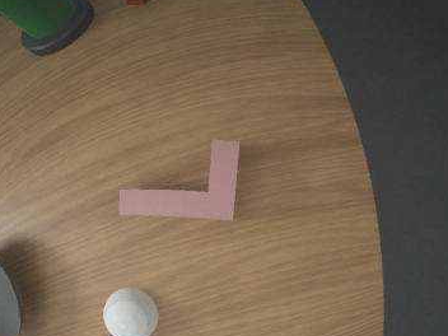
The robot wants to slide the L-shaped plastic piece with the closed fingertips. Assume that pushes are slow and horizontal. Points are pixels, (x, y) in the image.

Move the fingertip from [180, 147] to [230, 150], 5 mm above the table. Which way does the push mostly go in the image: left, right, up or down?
right

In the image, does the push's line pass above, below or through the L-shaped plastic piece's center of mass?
Above it

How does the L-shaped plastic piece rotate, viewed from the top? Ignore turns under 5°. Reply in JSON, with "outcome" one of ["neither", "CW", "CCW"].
{"outcome": "CW"}
